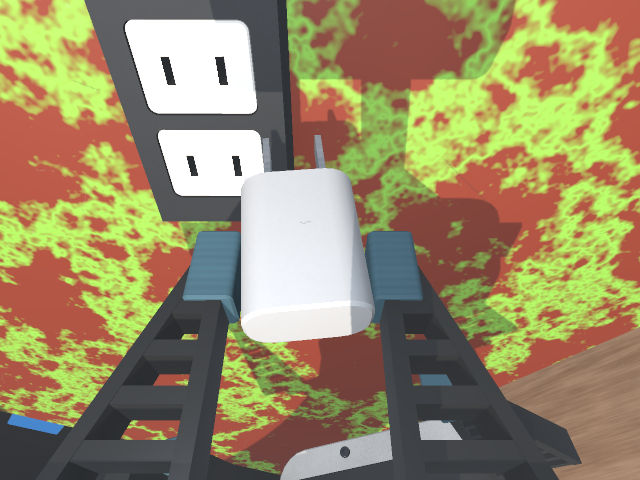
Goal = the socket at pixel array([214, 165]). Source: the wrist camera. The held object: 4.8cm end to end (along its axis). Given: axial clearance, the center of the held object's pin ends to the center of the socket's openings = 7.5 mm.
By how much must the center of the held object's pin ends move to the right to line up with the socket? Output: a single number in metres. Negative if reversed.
-0.0186
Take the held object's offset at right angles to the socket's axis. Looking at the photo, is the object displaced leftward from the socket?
No
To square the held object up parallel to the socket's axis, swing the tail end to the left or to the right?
Left
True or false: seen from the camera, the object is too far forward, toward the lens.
True
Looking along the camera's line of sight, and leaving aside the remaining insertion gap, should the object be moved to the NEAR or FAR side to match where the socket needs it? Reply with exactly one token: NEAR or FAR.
FAR
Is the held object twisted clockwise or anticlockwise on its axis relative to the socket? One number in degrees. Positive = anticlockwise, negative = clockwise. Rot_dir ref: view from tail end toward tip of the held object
0
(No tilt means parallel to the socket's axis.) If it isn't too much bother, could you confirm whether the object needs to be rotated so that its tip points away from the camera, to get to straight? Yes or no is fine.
Yes
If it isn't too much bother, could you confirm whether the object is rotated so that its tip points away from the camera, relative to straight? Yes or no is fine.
No
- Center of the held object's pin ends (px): (292, 145)
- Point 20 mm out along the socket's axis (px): (200, 211)
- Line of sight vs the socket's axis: 37°
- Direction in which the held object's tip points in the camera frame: [-0.10, -0.83, 0.54]
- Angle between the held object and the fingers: 8°
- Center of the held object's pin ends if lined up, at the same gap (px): (209, 181)
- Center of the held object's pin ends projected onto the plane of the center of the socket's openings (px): (293, 129)
